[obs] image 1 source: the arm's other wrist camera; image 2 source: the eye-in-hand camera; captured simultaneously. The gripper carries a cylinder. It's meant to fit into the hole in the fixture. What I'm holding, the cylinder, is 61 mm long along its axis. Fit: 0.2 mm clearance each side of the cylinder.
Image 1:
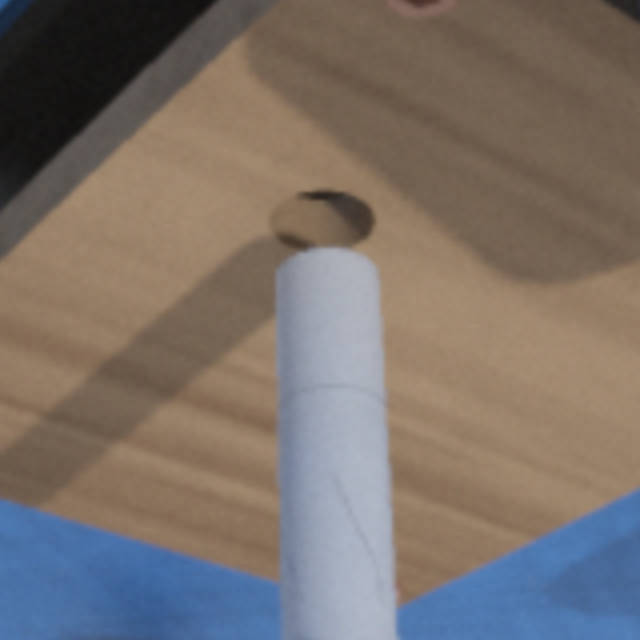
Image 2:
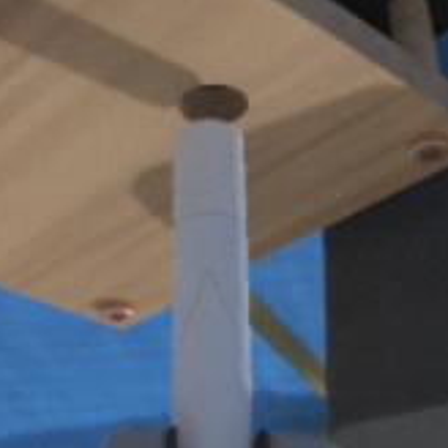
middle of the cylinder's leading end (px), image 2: (207, 136)
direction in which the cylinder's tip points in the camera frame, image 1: [0.00, -0.91, 0.41]
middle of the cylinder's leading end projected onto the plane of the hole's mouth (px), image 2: (206, 106)
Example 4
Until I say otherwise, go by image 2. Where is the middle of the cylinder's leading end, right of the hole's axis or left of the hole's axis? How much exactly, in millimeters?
left, 0.7 mm
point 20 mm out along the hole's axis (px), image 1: (330, 460)
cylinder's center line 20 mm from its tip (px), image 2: (210, 303)
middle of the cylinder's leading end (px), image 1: (326, 272)
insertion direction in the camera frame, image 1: [0.00, -0.91, 0.42]
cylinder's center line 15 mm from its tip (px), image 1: (333, 453)
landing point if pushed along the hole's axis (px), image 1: (324, 227)
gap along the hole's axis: 4.0 mm
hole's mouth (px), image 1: (322, 222)
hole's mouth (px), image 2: (213, 105)
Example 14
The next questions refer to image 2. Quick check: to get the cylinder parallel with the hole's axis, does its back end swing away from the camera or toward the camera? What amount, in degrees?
0°
